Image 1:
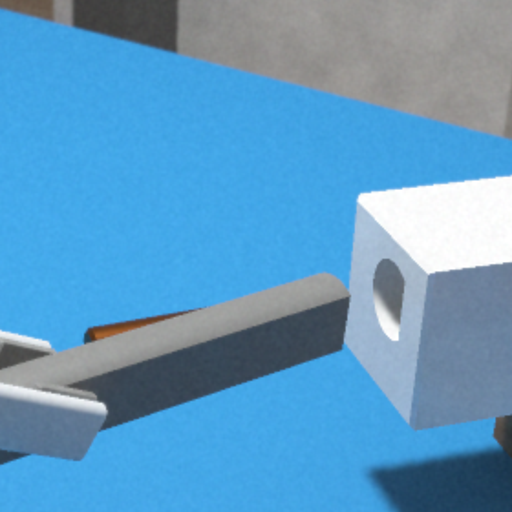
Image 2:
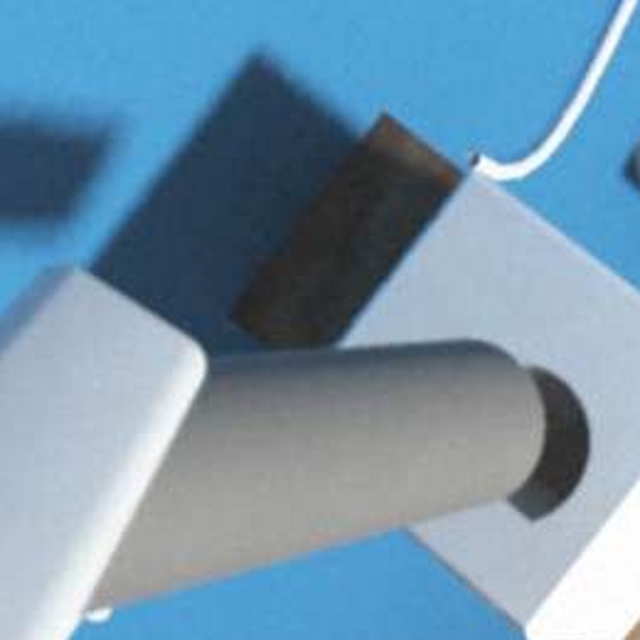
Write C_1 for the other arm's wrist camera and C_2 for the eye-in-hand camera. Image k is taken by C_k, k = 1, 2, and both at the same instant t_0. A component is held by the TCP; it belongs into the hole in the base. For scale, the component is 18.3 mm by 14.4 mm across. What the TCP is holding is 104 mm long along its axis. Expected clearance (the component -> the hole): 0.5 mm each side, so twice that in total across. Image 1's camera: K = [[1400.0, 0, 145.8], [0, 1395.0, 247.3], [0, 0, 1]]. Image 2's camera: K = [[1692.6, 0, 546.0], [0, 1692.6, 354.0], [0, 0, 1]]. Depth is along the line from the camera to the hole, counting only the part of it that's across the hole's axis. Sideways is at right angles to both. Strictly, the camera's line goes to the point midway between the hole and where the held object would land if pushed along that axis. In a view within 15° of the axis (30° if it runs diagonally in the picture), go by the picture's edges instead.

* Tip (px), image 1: (332, 311)
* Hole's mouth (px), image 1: (390, 299)
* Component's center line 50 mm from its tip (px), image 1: (143, 371)
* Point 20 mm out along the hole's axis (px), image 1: (309, 310)
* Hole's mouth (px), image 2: (511, 443)
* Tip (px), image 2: (467, 422)
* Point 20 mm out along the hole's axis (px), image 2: (459, 421)
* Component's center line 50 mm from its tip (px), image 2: (194, 469)
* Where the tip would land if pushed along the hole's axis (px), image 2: (504, 438)
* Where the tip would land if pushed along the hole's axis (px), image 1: (390, 303)

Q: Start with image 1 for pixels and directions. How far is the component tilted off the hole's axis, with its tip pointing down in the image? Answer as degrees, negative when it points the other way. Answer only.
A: -8

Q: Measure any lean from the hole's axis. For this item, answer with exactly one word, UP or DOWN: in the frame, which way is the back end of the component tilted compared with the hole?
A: DOWN

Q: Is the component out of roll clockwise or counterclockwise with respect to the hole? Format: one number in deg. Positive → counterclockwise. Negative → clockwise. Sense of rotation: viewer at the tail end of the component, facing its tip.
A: -4

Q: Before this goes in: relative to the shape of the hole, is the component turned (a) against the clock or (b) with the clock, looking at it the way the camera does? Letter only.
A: b

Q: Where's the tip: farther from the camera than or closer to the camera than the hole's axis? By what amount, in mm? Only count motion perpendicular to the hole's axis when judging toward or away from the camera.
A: Farther, 0.5 mm

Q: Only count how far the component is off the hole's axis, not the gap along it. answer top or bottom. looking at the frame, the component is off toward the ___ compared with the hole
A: bottom

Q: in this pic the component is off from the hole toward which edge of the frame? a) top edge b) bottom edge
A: b

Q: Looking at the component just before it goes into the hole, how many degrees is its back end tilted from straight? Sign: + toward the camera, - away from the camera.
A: +12°

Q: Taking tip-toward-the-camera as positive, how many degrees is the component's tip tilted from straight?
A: -12 degrees
